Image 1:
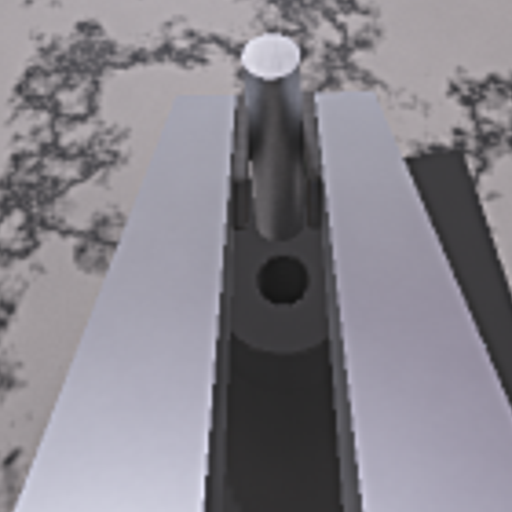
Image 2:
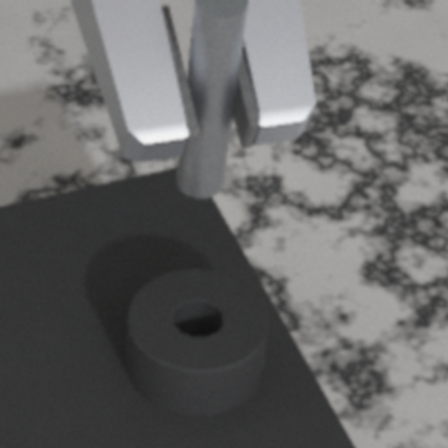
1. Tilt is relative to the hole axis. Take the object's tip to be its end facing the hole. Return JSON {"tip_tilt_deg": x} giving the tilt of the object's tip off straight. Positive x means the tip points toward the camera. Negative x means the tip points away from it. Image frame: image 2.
{"tip_tilt_deg": -2}
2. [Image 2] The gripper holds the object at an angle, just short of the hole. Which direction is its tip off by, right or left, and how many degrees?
Left, 2 degrees
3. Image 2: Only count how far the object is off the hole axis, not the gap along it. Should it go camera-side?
Yes.
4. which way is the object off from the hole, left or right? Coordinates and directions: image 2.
left
